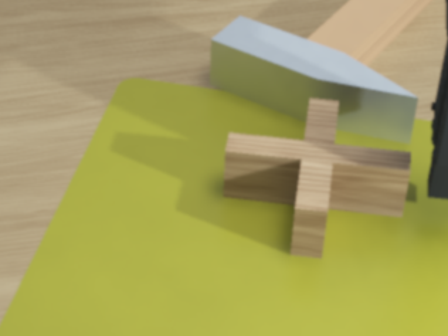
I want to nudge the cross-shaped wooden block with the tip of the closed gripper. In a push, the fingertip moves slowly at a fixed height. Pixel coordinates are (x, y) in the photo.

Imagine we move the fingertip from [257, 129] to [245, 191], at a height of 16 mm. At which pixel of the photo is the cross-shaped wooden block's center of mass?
[315, 174]

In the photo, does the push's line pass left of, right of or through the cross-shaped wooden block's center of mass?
Left of it

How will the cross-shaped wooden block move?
It slides, and turns counterclockwise by about 35° (seen from above).
